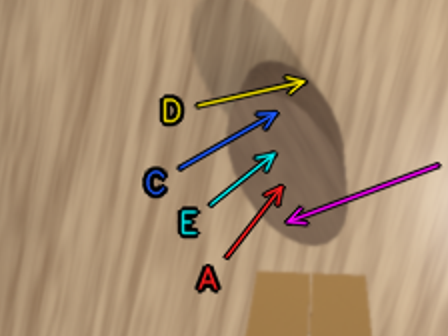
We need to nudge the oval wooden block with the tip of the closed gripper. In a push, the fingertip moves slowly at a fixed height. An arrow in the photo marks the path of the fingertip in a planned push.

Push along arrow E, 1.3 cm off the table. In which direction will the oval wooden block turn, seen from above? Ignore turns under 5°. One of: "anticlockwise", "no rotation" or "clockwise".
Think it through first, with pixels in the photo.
The push goes from (210, 204) to (273, 154).
In the photo, it goes mostly right.
The center of mass is at (290, 147). Projected to the push's height, it's at (291, 139).
The push's line passes through the center of mass.
Pushing right, through the center of mass, slides it with almost no turn.
Answer: no rotation
